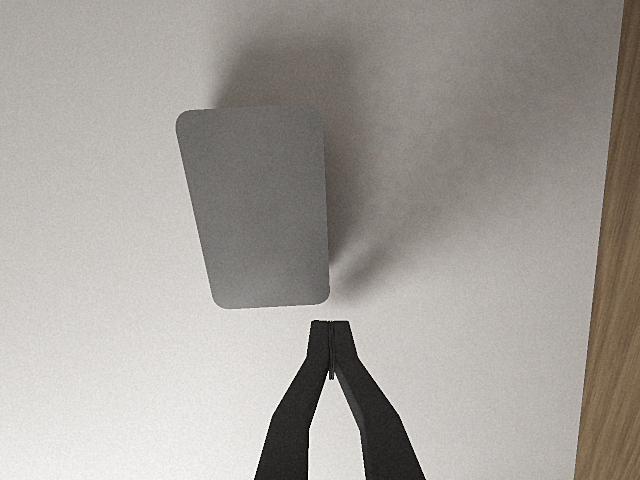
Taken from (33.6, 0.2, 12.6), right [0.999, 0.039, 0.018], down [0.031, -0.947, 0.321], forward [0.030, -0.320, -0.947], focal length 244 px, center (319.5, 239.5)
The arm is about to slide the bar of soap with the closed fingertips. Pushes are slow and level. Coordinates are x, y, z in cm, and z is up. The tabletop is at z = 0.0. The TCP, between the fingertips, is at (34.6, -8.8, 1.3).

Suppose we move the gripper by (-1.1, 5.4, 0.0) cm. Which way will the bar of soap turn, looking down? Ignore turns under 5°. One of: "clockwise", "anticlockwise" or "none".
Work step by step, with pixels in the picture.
The push goes from (329, 328) to (311, 234).
In the picture, it goes mostly up.
The center of mass is at (267, 213).
The push's line passes right of the center of mass.
Pushing up, right of the center of mass, turns it counterclockwise.
Answer: anticlockwise
